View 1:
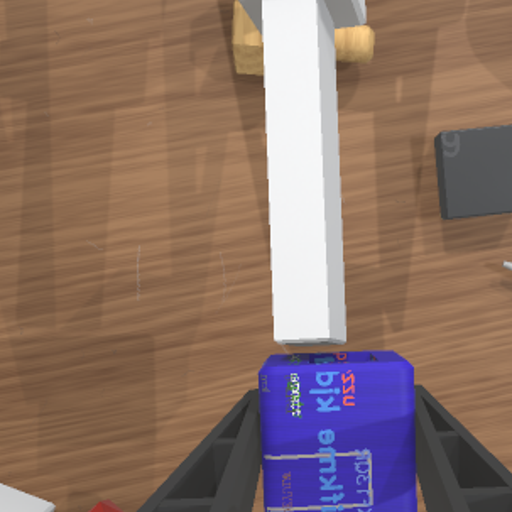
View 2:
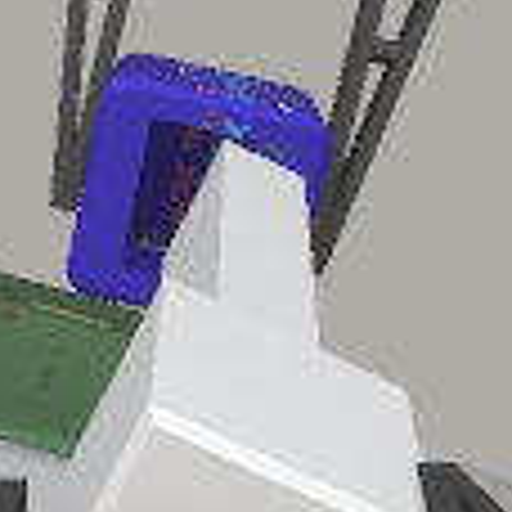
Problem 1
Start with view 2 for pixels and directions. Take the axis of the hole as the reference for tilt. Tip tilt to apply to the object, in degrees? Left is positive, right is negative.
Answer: +2°
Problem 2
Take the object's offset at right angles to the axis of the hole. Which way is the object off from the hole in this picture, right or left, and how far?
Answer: Right, 5 mm
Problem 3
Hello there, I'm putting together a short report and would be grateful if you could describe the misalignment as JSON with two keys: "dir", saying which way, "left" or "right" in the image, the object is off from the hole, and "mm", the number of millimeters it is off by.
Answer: {"dir": "right", "mm": 5}
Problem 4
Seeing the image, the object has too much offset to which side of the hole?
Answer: The right
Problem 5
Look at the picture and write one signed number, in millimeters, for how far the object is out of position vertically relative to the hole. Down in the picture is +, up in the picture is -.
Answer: +1 mm
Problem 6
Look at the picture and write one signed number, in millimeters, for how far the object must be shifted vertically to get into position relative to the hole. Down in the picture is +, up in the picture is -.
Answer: -1 mm
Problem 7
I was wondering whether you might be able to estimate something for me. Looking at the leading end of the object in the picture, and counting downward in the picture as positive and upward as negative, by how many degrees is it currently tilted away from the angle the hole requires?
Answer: -7°
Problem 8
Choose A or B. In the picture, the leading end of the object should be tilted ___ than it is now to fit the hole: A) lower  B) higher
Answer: A
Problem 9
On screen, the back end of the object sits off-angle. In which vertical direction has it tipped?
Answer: Down
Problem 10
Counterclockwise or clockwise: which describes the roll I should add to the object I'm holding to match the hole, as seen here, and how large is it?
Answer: Counterclockwise, 14°.
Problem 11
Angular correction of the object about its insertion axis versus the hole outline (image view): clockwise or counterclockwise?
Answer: counterclockwise
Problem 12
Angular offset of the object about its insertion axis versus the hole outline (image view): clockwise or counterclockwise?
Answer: clockwise
